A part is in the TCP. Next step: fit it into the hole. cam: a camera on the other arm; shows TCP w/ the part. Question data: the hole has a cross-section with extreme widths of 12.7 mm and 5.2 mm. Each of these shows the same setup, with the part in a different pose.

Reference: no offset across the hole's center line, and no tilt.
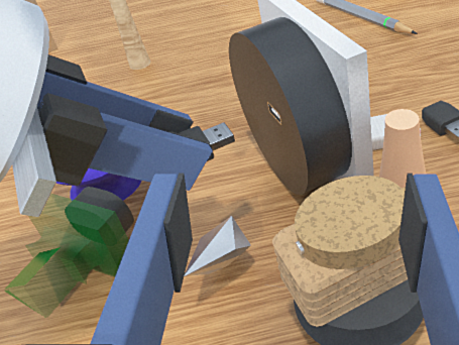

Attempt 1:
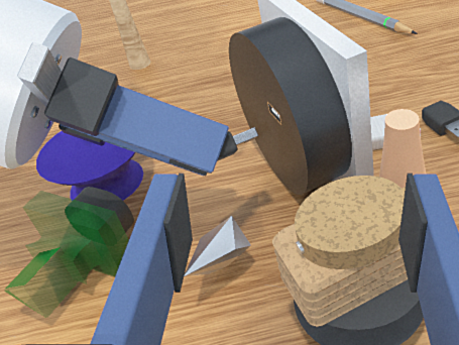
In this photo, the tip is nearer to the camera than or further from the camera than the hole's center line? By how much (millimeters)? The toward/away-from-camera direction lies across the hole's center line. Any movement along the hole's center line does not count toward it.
4.8 mm further
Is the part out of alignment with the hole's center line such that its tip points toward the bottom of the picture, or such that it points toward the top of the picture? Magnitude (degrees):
0.5° down
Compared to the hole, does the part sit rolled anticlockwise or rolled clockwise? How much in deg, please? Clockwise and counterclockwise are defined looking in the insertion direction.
43.1° anticlockwise
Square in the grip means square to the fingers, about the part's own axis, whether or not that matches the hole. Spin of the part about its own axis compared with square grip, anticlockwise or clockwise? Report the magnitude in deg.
2.4° anticlockwise
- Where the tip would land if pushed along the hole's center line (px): (276, 124)
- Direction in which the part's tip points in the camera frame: [0.88, -0.38, 0.28]

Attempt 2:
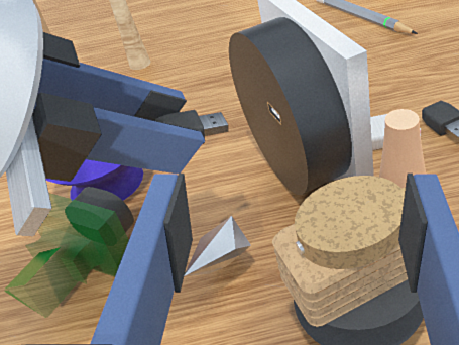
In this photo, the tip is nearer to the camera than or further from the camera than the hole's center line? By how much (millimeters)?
0.7 mm further
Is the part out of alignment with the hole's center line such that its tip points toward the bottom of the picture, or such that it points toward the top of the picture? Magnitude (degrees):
11.7° down
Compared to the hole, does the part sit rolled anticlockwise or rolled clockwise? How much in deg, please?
0.8° anticlockwise
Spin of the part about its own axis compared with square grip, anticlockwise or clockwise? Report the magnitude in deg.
13.9° anticlockwise
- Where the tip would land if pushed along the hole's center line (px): (270, 103)
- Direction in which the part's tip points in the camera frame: [0.93, -0.19, 0.33]
